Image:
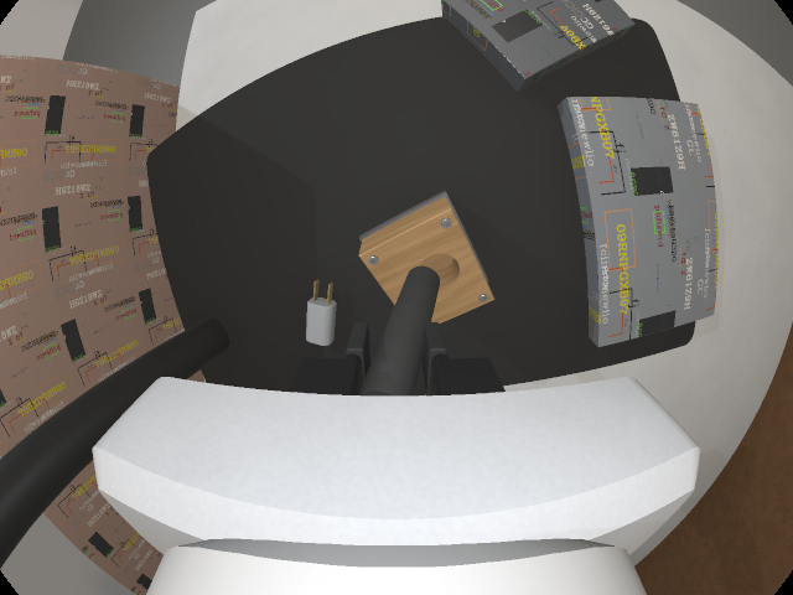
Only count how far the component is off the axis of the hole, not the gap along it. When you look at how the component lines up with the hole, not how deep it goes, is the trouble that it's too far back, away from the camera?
No

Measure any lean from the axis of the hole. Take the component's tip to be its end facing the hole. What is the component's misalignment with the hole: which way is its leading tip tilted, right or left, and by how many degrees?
Right, 14 degrees

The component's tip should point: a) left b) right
a

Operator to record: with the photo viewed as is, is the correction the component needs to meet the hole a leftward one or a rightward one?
Rightward

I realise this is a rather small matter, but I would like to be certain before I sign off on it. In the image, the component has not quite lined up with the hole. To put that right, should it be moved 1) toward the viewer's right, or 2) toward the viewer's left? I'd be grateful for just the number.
1
